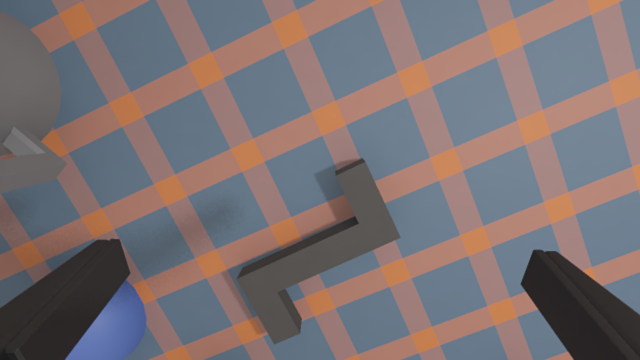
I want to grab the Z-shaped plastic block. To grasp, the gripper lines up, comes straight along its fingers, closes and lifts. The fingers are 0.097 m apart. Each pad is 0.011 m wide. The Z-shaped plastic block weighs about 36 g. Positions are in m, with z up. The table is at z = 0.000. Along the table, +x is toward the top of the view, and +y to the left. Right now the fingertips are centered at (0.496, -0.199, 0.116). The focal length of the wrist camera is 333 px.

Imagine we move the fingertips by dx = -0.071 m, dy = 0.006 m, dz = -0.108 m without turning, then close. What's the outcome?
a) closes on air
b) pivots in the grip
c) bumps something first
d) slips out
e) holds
e
